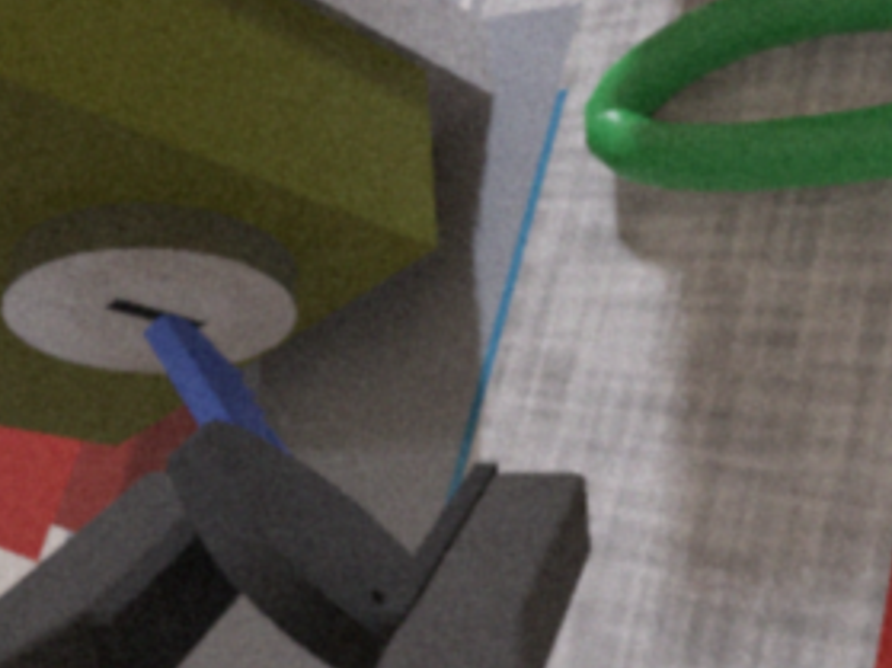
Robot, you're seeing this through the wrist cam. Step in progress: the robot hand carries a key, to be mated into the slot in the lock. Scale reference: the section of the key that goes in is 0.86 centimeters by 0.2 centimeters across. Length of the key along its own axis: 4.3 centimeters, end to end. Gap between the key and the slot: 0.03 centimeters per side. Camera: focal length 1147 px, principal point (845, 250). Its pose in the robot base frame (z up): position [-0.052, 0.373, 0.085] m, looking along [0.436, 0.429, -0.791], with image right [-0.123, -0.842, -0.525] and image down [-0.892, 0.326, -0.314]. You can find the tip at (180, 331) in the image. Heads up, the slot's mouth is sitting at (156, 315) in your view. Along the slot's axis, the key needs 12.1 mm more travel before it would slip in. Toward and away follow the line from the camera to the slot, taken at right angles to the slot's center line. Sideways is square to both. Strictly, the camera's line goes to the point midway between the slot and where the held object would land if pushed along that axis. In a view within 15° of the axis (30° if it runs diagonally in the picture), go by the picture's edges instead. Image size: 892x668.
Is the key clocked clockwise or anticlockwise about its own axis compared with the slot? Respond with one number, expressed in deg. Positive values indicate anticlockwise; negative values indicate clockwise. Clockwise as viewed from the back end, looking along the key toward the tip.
-19
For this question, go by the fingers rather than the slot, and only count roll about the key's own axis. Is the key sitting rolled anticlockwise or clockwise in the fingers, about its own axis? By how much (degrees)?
24° anticlockwise
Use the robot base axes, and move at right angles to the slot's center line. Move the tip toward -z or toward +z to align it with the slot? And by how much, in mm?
7.6 mm -z
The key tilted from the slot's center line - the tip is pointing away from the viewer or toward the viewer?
Away
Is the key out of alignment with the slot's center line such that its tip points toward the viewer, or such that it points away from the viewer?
Away
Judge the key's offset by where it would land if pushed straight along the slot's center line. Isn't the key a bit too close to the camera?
Yes
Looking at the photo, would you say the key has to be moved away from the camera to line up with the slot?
Yes
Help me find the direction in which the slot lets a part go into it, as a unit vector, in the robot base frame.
[0.99, 0.12, 0.00]
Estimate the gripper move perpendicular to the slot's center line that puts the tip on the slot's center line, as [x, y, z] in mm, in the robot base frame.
[-2.1, 17.4, -7.6]
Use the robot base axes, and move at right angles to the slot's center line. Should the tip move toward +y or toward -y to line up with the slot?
+y
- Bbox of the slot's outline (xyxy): [102, 297, 208, 332]
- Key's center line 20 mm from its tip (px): (269, 466)
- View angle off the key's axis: 36°
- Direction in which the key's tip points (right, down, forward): [-0.67, -0.46, 0.58]
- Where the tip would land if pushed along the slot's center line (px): (188, 213)
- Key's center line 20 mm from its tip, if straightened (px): (165, 562)
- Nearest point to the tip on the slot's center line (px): (148, 425)
